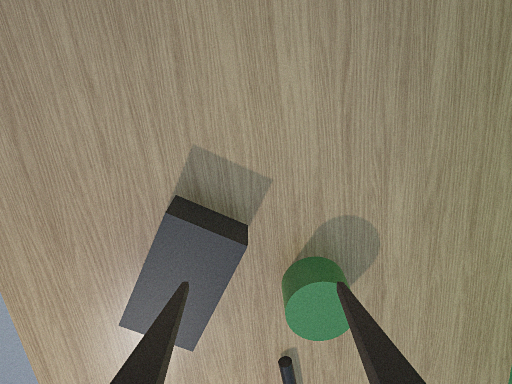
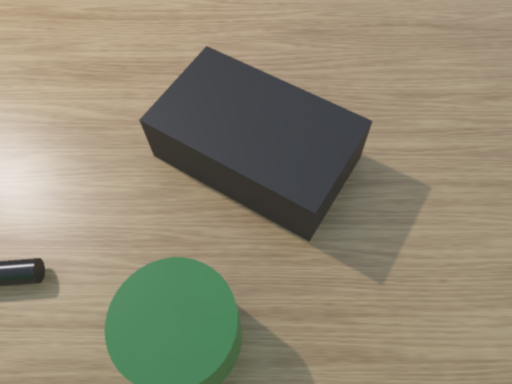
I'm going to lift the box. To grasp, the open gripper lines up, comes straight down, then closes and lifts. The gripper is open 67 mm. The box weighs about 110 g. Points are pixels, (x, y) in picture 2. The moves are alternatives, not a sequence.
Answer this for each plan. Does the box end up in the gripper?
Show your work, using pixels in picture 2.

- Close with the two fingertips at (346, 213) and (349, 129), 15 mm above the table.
Way in: clear.
The fingers overlap it by 29 mm from their tips.
They meet a corner or a slope.
That's too steep for friction to hold.
Answer: No.

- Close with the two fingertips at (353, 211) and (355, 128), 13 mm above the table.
Way in: clear.
The fingers overlap it by 31 mm from their tips.
They meet a corner or a slope.
That's too steep for friction to hold.
Answer: No.
